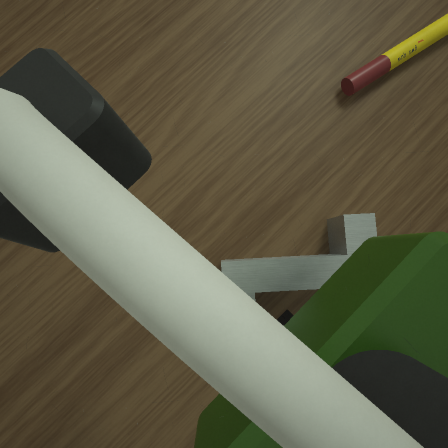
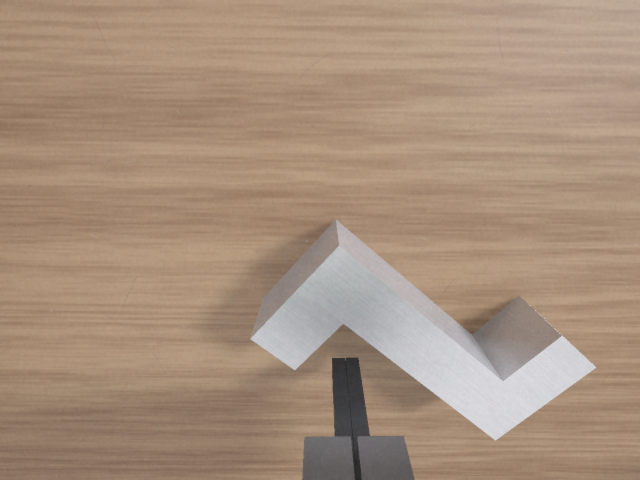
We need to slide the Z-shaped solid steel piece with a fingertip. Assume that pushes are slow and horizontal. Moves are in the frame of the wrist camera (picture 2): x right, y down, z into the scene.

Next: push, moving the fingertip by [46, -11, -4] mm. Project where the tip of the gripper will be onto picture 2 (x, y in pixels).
[442, 344]

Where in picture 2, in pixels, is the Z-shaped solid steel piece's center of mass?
[415, 329]

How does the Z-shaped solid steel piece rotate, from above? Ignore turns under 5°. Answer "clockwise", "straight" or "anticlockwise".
anticlockwise
